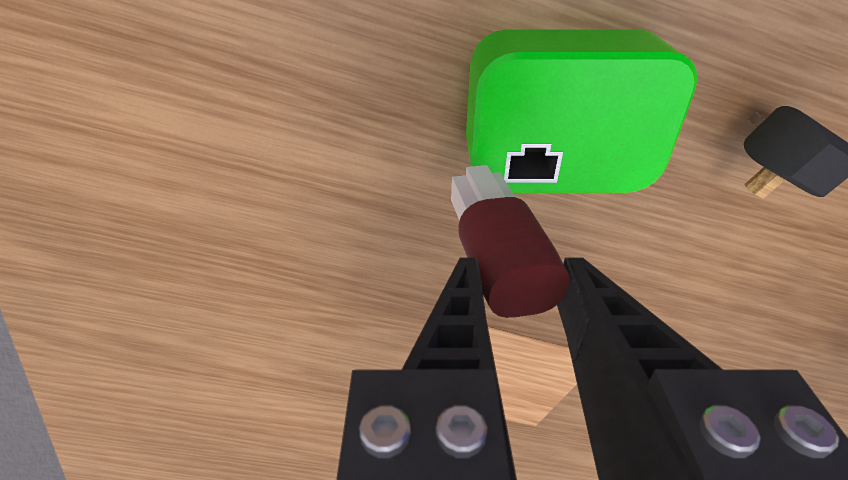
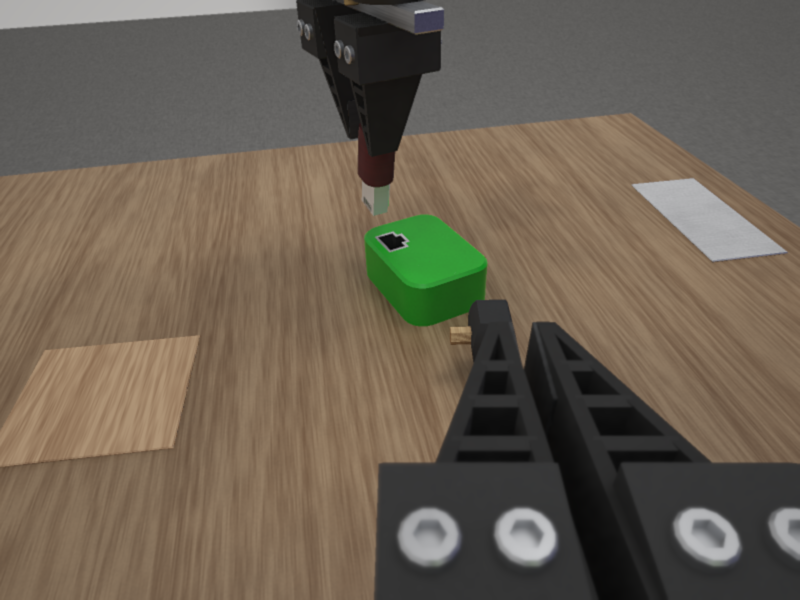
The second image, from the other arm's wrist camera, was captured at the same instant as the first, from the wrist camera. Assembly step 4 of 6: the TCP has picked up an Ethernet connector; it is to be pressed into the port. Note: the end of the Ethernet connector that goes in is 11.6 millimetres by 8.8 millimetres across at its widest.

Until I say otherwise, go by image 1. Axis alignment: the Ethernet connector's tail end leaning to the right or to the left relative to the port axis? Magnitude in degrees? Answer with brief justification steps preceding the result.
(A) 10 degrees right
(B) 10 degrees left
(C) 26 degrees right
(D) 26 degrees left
Tip at [474, 185]
30 mm back along its center line: [516, 267]
If it were straight, that would be at [488, 270]
The difference has a component of 27.7 px to the right
At about 5.33 px/mm, that's 27.7 / 5.33 = 5.2 mm
Its tail end leans asin(5.2 / 30) = 10° that way, so its tip points to the left
Answer: A
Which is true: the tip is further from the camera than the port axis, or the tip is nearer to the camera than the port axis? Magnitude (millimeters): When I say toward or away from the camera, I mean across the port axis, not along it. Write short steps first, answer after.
Image 1: tip at [474, 185], port at [532, 167]
Image 2: tip at [374, 206], port at [391, 241]
Let g be the gap along the axis, d the offset away from image 1's camera, and s the offset to the right in image 1
s ≈ -14.7 mm
In image 1 it looks -0.8 mm out along the axis: 0.53 g + 0.84 d + 0.09 s = -0.8
In image 2 it looks 15.1 mm out along the axis: 0.86 g - 0.36 d - 0.37 s = 15.1
Solving: g = 9.1 mm, d = -5.1 mm
Answer: 5.1 mm nearer
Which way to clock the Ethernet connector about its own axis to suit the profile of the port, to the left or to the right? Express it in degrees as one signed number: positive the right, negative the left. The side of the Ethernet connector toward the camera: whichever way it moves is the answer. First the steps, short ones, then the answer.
Across its tip, its midline runs from [451, 188] to [498, 183]
Matched to the port, that would run from [451, 188] to [498, 183]
So it's rolled about 0°
Answer: 0
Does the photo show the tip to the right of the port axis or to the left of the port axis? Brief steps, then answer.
Tip at [474, 185], port at [532, 167]
Gap along the axis ≈ 9.1 mm
Pushed straight in, it lands at [471, 166]
Its miss has a component of 58.8 px to the left
Scale that way ≈ 4.0 px/mm
Offset = 58.8 / 4.0 = 14.7 mm
Answer: Left
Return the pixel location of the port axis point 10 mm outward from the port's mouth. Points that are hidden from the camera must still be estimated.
[540, 188]
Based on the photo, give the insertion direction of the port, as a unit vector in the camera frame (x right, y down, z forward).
[0.00, -0.62, 0.78]
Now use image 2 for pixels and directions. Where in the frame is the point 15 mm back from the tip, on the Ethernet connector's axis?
[375, 176]
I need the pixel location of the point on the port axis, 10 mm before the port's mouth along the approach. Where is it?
[390, 220]
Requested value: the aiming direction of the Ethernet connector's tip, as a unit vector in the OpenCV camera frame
[-0.06, 0.69, 0.72]
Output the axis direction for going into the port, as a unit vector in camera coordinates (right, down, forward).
[0.03, 0.80, 0.60]
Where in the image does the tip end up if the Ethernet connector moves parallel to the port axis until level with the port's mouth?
[375, 225]
